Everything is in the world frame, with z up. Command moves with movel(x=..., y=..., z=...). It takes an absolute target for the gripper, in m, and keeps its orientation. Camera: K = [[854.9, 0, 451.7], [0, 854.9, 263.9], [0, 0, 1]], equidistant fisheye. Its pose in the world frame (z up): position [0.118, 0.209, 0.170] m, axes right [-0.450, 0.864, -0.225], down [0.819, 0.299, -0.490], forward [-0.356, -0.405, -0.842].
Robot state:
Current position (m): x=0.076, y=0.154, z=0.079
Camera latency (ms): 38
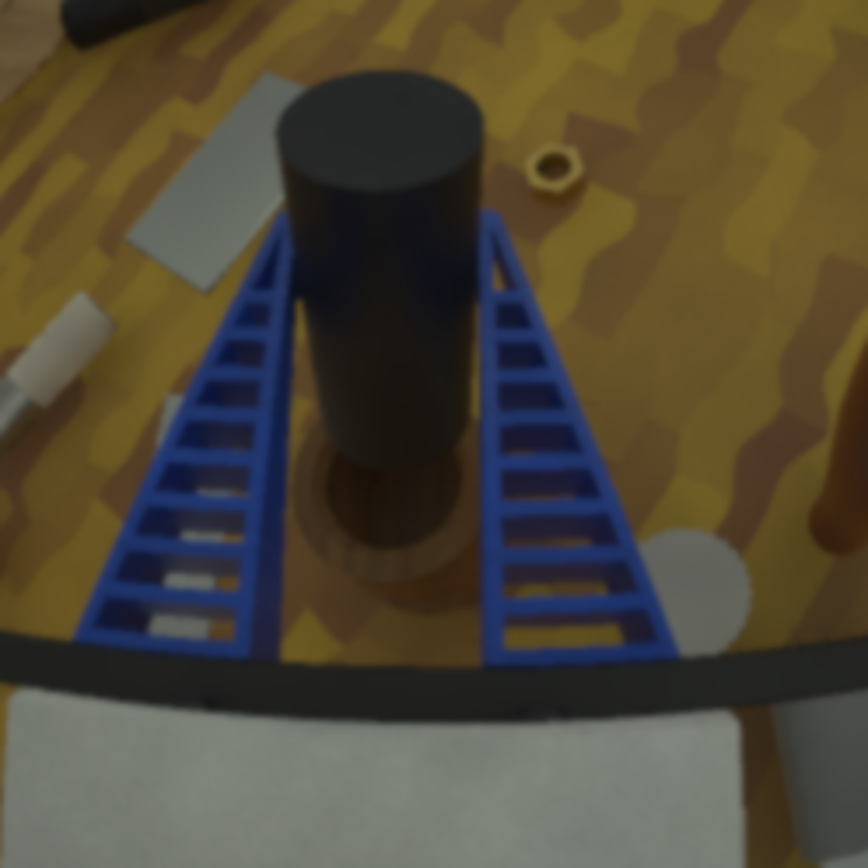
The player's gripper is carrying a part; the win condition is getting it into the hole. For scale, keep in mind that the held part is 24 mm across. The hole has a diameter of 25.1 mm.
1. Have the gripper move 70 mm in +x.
movel(x=0.146, y=0.154, z=0.079)
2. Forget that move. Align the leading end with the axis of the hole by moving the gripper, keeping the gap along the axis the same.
movel(x=0.085, y=0.151, z=0.079)
